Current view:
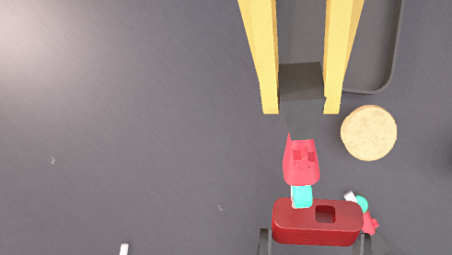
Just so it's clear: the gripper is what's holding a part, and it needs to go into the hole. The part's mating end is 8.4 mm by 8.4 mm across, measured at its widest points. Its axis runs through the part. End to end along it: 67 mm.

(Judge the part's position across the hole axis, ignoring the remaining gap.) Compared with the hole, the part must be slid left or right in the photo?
Right
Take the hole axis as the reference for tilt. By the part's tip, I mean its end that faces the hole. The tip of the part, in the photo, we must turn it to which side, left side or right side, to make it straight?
left
